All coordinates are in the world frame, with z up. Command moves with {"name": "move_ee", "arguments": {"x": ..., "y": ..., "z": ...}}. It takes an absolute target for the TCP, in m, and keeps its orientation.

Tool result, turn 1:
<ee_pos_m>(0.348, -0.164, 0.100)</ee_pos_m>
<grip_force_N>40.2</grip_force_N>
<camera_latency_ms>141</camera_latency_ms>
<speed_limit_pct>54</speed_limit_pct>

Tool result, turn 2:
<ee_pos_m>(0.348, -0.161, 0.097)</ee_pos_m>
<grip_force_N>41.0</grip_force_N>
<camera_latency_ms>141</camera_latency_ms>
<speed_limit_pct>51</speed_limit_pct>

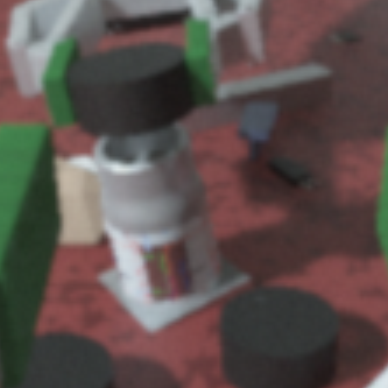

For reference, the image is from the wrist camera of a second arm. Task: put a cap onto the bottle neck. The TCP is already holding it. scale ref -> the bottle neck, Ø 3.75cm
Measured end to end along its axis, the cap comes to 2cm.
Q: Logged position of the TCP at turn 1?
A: (0.348, -0.164, 0.100)
